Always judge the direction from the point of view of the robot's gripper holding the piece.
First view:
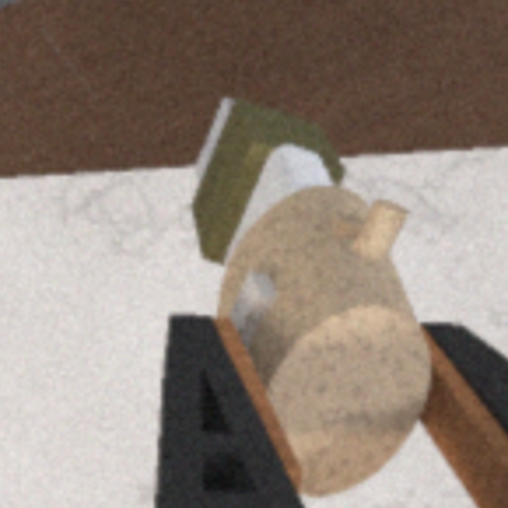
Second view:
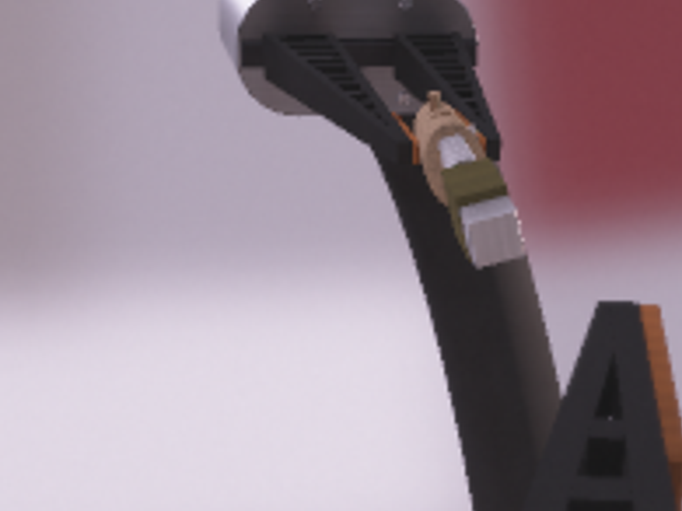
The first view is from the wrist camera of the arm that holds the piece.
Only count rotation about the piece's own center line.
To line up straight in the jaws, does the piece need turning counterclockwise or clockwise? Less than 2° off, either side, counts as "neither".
Counterclockwise
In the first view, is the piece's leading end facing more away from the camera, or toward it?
Away
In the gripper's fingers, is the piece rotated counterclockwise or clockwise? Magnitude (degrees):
15° clockwise
